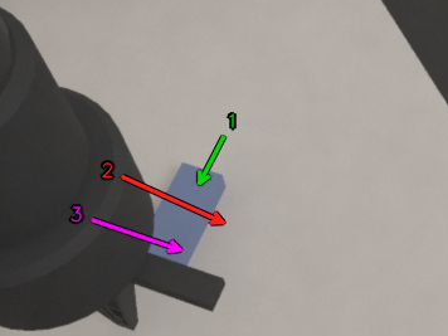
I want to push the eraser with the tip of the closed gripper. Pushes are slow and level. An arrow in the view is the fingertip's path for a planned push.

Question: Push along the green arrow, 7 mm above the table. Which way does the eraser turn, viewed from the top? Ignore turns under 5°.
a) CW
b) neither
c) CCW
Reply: b
